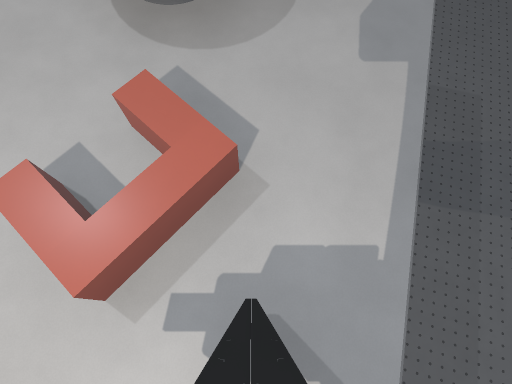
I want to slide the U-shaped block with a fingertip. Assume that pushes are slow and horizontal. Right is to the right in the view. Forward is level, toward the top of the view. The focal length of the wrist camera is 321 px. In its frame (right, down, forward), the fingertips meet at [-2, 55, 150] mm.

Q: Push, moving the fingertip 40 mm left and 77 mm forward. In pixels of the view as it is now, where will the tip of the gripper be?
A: [180, 161]

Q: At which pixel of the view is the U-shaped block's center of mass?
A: [133, 187]

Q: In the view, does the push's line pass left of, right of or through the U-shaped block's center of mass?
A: Right of it

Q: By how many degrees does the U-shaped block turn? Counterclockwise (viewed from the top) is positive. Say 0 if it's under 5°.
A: 23

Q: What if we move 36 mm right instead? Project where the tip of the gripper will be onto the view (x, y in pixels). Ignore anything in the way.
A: [328, 309]
